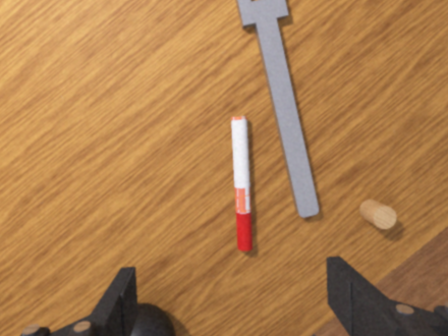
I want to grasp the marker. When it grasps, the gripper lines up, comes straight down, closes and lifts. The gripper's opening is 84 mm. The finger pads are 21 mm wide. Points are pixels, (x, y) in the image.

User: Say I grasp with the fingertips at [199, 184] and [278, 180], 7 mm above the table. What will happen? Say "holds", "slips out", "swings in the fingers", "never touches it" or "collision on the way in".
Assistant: holds
